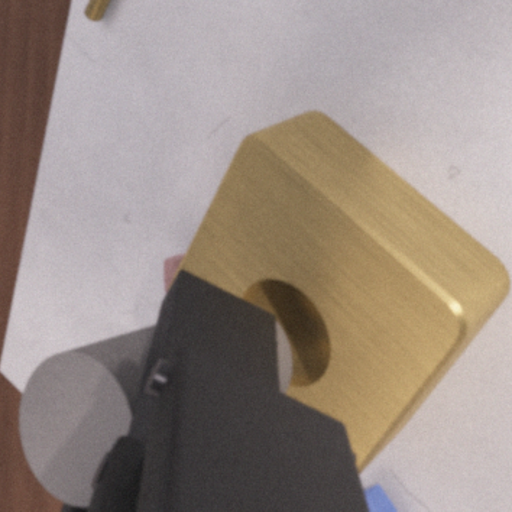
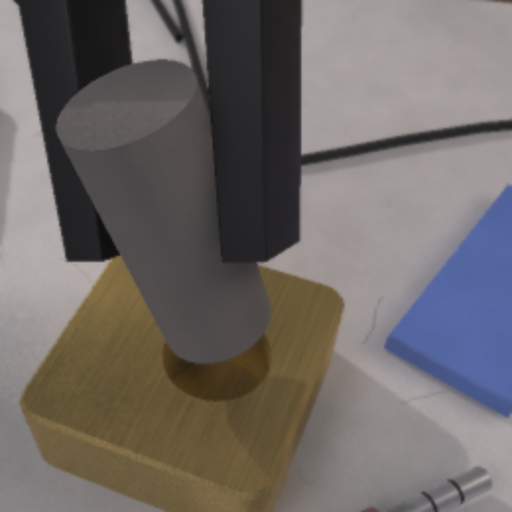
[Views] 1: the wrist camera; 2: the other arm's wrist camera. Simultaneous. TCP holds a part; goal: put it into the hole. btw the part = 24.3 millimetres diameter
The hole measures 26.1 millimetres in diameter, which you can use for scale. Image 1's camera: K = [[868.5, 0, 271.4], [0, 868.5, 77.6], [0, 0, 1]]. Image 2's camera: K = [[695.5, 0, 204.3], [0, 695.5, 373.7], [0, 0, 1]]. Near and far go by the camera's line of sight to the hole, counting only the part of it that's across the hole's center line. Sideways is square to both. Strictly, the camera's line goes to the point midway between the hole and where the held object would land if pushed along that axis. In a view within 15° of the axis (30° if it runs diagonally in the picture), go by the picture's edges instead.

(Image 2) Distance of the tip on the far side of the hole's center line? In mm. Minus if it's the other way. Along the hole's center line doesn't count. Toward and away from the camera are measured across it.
-0.7
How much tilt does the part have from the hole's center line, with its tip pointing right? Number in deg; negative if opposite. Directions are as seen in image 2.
17
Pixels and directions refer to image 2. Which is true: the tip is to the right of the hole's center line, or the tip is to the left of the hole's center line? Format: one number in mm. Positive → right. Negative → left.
-0.1
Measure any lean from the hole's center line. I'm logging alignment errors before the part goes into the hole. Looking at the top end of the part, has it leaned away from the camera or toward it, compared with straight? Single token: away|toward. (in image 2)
away
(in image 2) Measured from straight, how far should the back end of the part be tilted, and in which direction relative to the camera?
4°, toward the camera
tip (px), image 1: [242, 358]
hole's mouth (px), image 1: [282, 333]
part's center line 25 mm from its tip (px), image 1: [175, 386]
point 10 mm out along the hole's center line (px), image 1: [256, 352]
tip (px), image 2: [216, 319]
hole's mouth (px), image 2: [216, 354]
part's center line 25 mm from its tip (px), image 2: [180, 234]
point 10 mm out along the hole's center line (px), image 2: [217, 328]
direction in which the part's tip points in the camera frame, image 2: [0.29, 0.60, 0.75]
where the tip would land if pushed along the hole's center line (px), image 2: [216, 356]
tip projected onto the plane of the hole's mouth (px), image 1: [280, 331]
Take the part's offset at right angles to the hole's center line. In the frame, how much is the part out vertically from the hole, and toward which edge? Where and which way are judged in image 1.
0.6 mm, toward the top edge
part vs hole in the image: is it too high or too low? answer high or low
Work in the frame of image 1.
high
